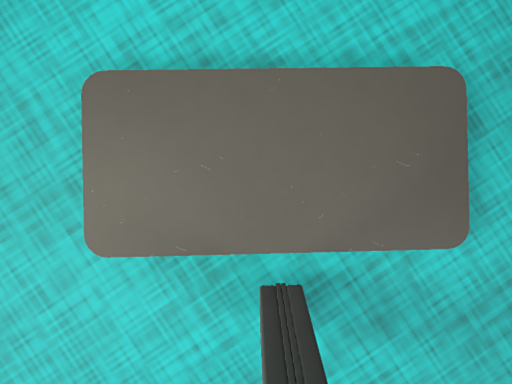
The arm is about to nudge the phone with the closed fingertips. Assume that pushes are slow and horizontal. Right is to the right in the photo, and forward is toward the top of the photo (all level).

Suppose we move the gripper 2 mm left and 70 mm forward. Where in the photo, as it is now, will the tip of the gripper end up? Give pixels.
(274, 127)

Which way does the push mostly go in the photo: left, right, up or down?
up

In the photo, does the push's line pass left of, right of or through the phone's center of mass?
Through it

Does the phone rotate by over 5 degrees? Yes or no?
No
